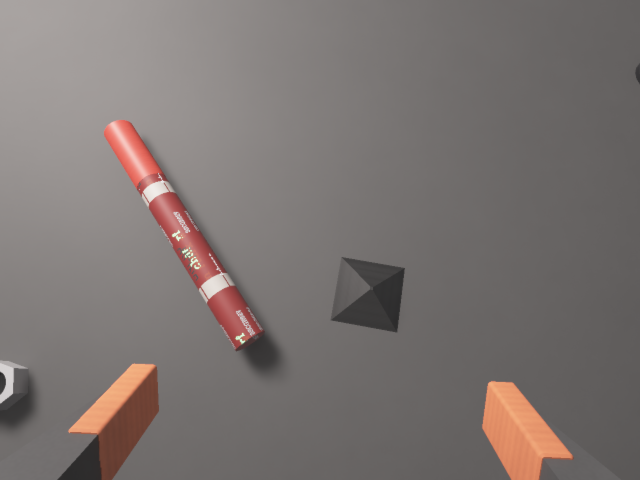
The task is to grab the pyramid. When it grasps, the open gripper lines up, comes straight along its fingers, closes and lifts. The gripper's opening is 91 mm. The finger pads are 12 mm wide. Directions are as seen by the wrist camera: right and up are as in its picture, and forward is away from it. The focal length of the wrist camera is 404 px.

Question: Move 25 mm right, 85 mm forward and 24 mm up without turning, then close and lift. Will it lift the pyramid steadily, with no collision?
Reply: No

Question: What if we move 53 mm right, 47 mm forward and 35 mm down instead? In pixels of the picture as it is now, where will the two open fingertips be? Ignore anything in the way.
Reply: (338, 433) and (569, 445)

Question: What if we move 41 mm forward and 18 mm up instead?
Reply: (201, 303) and (440, 314)

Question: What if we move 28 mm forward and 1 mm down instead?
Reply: (190, 360) and (451, 373)
